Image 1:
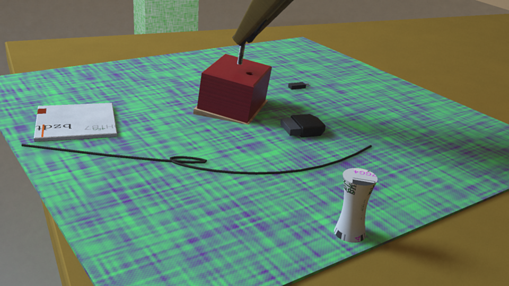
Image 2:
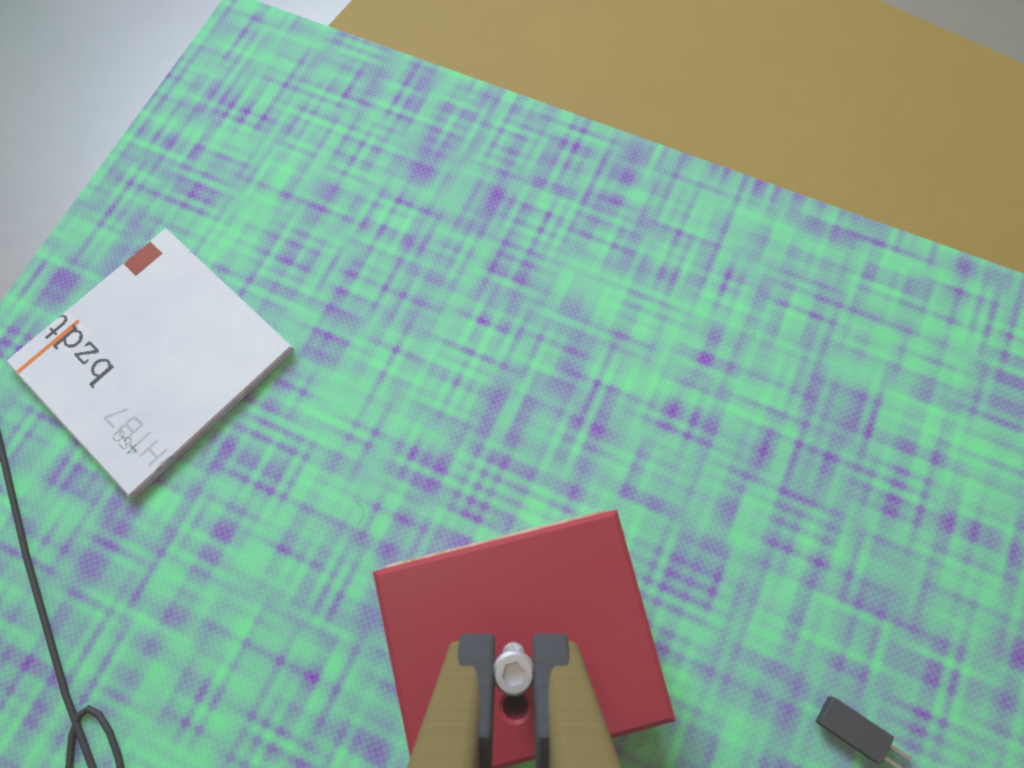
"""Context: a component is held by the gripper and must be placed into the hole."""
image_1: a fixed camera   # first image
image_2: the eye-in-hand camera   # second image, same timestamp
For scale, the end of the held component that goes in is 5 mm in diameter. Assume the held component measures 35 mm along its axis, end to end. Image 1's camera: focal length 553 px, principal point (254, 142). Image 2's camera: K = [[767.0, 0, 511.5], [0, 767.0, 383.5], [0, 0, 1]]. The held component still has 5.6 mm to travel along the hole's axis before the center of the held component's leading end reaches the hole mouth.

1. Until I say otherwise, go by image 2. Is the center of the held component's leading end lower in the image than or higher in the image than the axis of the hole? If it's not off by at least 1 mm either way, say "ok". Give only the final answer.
higher

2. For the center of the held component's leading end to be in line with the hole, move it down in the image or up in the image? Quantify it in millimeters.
12 mm down

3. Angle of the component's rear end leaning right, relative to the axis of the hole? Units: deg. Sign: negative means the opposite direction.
0
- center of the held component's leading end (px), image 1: (239, 63)
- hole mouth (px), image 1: (249, 73)
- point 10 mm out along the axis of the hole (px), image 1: (251, 63)
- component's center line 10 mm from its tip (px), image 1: (241, 53)
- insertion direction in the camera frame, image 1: [-0.17, 0.87, 0.47]
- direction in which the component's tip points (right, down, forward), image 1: [-0.17, 0.87, 0.47]
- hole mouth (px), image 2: (515, 706)
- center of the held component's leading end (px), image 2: (513, 653)
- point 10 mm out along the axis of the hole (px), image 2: (515, 714)
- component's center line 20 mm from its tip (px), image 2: (513, 663)
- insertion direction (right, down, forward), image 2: [0.00, 0.24, 0.97]
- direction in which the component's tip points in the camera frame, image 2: [0.00, 0.24, 0.97]
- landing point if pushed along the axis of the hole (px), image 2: (513, 650)
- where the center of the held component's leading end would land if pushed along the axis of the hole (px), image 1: (238, 69)

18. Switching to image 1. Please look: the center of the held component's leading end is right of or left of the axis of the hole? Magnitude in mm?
11 mm left

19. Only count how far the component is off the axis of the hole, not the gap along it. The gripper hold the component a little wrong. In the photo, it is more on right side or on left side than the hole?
Left side
